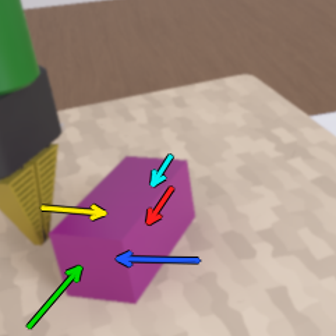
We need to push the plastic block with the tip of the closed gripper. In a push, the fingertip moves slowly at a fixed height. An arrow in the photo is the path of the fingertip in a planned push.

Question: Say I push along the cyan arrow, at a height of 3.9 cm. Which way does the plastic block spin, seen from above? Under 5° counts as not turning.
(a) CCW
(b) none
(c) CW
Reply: b
